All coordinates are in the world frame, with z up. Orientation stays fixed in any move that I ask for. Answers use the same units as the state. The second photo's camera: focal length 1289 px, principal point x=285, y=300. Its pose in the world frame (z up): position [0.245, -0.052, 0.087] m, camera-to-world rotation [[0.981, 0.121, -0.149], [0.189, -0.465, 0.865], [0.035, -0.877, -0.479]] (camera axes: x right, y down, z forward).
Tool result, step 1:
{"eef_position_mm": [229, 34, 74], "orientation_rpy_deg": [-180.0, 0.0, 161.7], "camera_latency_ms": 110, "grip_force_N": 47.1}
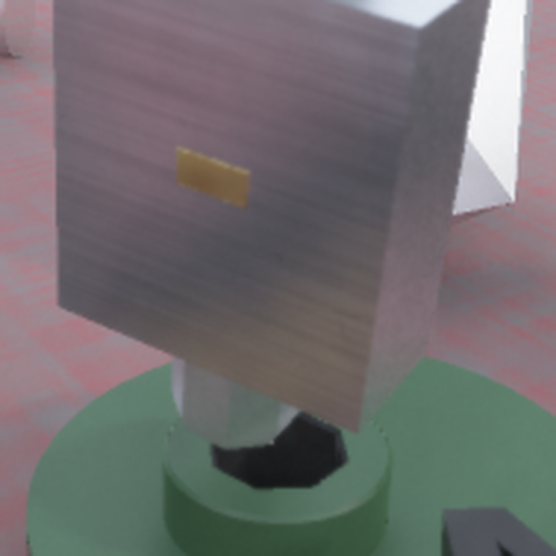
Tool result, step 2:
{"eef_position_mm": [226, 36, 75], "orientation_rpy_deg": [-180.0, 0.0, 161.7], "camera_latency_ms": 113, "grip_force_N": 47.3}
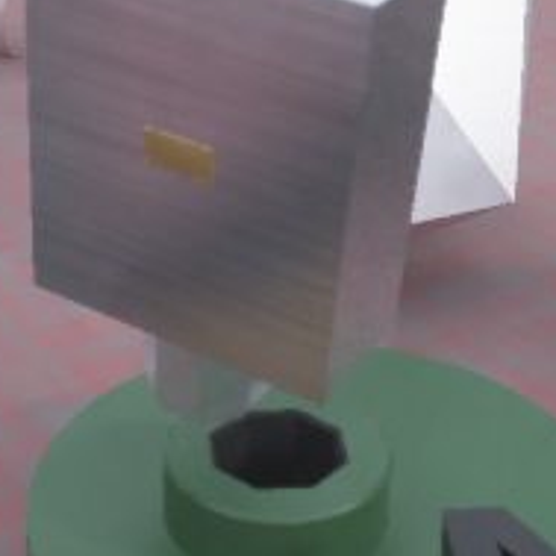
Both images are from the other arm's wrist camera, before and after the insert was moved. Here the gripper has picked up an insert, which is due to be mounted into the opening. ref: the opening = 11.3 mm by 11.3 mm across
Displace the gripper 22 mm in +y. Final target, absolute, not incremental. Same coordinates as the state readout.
[226, 58, 75]
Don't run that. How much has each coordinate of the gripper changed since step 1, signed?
[-3, 2, 1]
